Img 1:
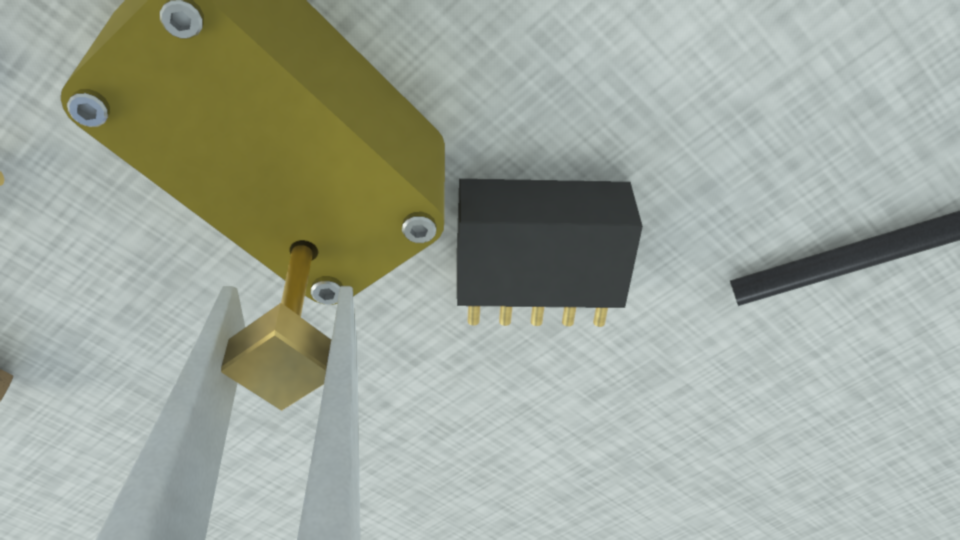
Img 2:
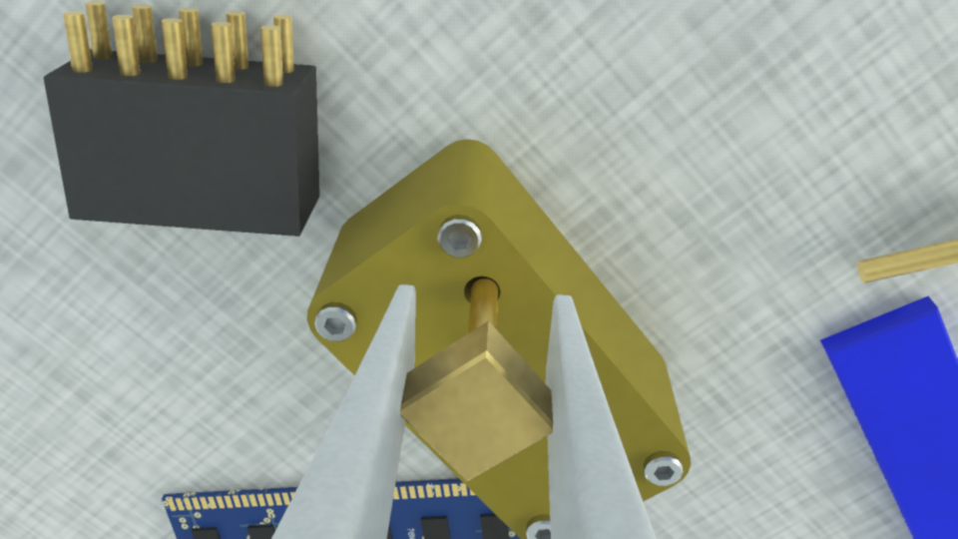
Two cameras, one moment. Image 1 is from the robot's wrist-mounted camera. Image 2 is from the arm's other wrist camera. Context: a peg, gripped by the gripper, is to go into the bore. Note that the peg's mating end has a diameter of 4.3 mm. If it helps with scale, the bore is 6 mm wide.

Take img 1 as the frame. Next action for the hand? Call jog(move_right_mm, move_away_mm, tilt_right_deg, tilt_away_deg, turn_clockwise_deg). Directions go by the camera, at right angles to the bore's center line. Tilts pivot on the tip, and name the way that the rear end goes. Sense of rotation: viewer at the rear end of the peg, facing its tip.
jog(0.3, -0.5, 0, 0, 0)
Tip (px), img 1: (302, 253)
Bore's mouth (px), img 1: (303, 251)
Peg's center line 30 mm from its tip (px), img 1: (280, 359)
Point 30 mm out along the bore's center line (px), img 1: (282, 357)
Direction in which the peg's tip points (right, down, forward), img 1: [-0.02, -0.66, 0.75]
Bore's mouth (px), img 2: (482, 292)
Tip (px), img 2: (484, 290)
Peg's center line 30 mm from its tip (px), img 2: (477, 404)
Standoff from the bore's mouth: 0.2 mm
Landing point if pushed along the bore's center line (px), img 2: (484, 289)
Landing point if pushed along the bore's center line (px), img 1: (302, 252)
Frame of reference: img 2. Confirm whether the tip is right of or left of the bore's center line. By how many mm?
Right, 0.4 mm
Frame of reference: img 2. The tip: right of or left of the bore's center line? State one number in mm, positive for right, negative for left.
0.4
